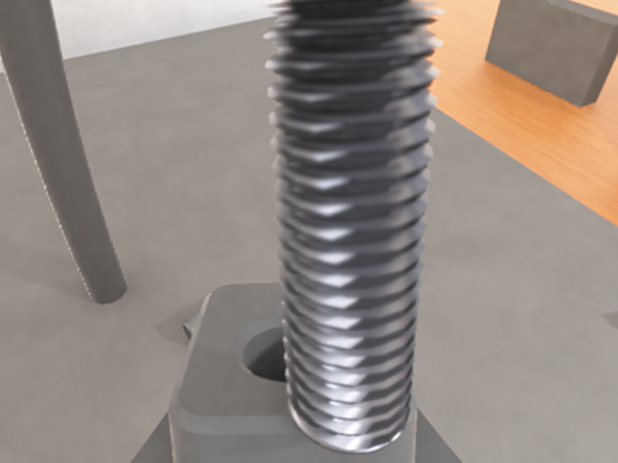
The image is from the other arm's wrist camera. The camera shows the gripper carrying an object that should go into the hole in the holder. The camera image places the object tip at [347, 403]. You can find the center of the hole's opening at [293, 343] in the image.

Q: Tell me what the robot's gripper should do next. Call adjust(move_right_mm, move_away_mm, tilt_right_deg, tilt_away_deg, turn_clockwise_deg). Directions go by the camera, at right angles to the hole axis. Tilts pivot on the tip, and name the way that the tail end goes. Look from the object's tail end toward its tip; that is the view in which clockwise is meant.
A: adjust(-9.9, 20.1, 1, 10, 0)
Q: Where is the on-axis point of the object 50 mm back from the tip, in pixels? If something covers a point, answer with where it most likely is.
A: [350, 103]
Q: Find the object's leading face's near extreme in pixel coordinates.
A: [352, 453]
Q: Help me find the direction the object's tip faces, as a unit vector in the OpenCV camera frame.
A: [0.07, 0.91, 0.42]
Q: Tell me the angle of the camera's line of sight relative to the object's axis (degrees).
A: 41°
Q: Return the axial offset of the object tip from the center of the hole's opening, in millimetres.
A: 1.8 mm
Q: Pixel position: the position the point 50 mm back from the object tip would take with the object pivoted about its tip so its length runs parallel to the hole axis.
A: [349, 92]
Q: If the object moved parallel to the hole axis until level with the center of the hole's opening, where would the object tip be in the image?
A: [347, 412]
